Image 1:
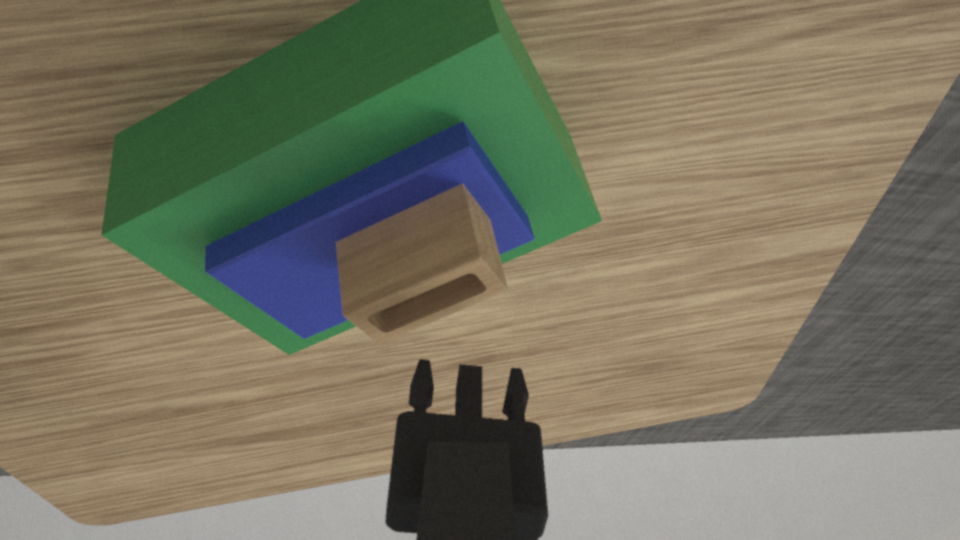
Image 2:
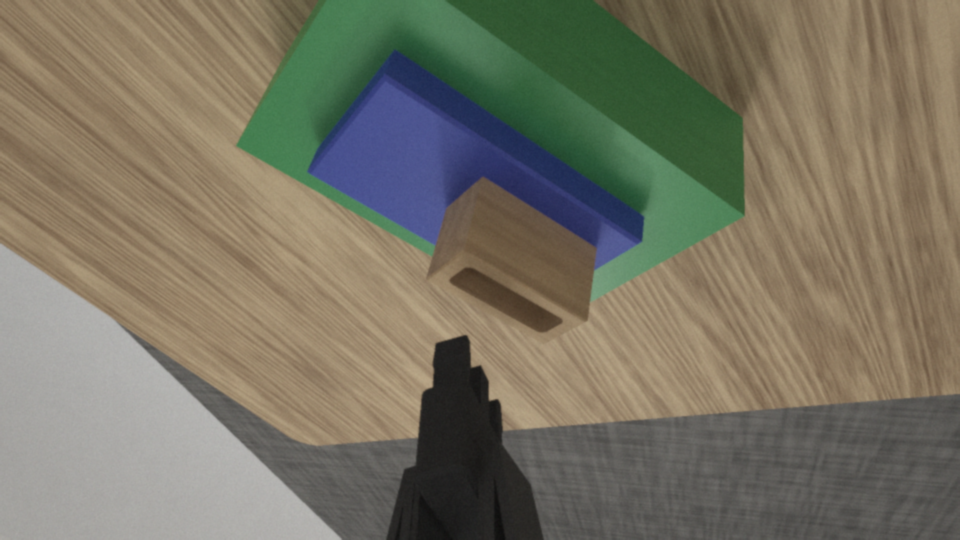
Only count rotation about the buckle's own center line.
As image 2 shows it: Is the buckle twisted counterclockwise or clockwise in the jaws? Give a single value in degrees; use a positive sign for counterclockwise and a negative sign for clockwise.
-7
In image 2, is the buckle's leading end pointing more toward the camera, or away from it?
Away
